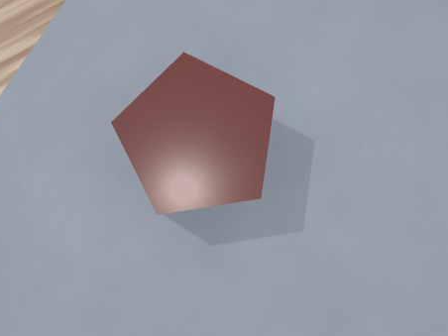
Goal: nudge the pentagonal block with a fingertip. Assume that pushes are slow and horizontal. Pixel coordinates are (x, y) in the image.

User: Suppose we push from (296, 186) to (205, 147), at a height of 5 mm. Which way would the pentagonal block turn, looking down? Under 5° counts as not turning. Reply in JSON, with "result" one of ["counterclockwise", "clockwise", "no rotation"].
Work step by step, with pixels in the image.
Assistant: In the image, it goes mostly left.
The center of mass is at (196, 141).
The push's line passes through the center of mass.
Pushing left, through the center of mass, slides it with almost no turn.
Answer: {"result": "no rotation"}
